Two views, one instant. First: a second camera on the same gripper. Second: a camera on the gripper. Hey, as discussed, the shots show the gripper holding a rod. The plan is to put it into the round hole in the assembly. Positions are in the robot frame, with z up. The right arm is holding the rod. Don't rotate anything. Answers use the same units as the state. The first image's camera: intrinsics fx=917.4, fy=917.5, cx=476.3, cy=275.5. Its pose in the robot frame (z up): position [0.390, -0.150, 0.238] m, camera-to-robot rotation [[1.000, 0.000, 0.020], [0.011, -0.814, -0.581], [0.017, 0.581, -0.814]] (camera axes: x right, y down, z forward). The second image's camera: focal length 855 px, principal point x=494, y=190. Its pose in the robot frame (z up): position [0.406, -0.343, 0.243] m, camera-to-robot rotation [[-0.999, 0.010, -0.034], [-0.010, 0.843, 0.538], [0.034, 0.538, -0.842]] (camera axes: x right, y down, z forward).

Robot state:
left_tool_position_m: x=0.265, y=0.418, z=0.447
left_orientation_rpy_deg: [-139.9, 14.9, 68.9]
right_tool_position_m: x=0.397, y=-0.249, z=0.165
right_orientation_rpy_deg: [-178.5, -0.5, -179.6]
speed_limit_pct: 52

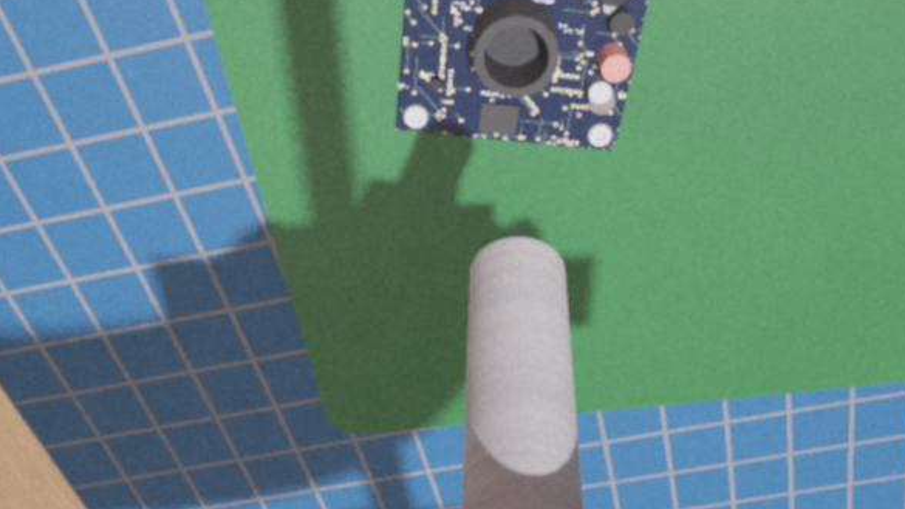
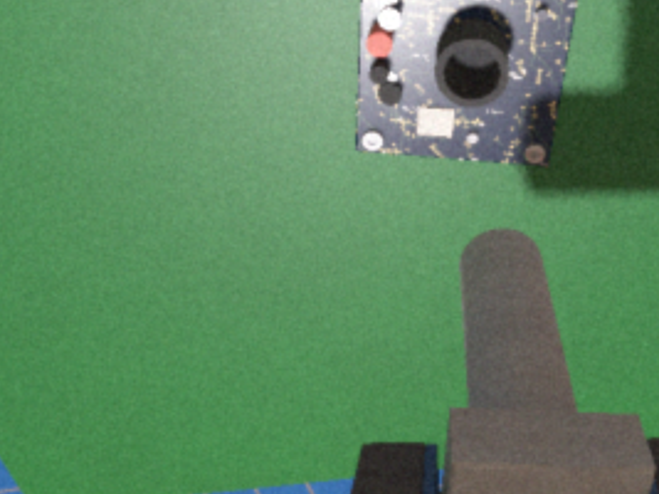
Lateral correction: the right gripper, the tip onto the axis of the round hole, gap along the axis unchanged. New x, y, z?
x=0.401, y=-0.248, z=0.165

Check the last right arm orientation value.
[-178.5, -0.5, -179.6]
